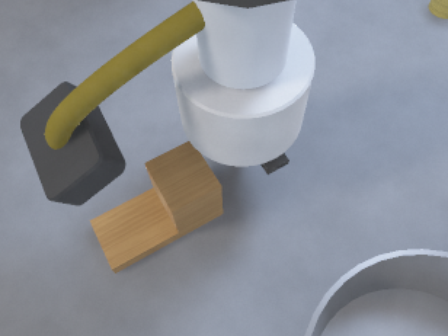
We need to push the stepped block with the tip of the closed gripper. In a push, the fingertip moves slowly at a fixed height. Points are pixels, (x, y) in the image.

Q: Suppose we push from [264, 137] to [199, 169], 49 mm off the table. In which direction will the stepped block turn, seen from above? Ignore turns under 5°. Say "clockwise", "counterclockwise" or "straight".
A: straight
